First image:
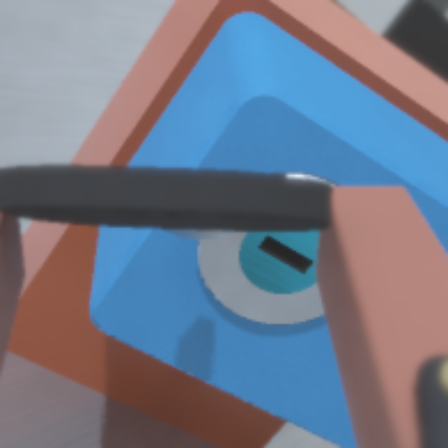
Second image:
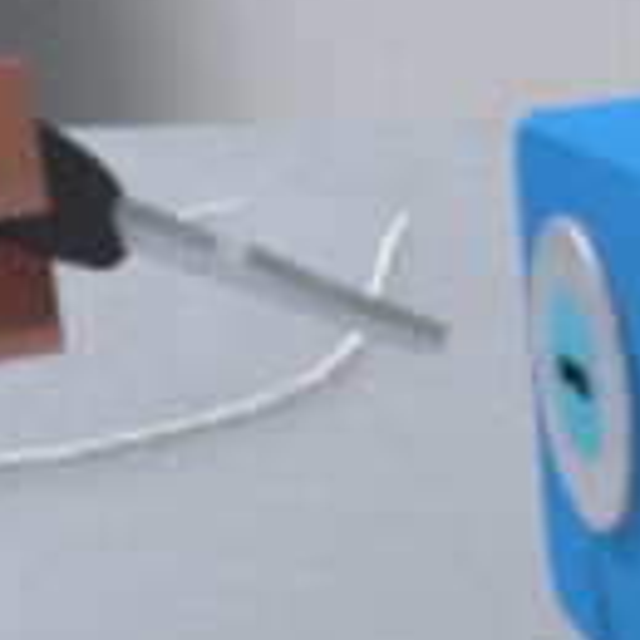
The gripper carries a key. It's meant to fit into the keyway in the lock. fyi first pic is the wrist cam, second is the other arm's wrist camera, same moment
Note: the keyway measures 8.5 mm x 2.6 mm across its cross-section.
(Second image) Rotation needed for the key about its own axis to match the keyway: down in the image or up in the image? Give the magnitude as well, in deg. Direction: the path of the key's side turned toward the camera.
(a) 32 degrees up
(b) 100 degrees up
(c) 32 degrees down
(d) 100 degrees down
c
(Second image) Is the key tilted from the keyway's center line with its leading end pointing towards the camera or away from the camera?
towards
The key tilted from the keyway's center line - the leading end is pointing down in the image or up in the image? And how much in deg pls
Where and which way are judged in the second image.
down, 29 degrees
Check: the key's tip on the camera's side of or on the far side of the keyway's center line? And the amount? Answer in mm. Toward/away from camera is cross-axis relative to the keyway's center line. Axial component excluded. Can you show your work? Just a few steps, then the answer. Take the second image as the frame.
The second image: leading end at [447, 341], keyway at [574, 376]
The first image: leading end at [212, 232], keyway at [286, 254]
Let g be the gap along the axis, d the offset away from the second image's camera, and s the offset downward in the second image
s ≈ -4.5 mm
In the second image it looks 10.4 mm out along the axis: 0.96 g + 0.27 d = 10.4
In the first image it looks -9.1 mm across the axis (right is positive): -0.87 d - 0.49 s = -9.1
Solving: g = 7.2 mm, d = 13.0 mm
Answer: far side, 13.0 mm
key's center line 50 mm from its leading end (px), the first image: [161, 198]
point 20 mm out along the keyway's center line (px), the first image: [301, 335]
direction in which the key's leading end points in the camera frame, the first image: [0.00, 0.00, 1.00]
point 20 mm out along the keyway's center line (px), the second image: [332, 414]
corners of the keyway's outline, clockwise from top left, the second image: [557, 348], [589, 373], [591, 405], [560, 378]
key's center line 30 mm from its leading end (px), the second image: [131, 225]
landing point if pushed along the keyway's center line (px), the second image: [527, 329]
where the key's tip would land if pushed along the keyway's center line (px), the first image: [210, 206]
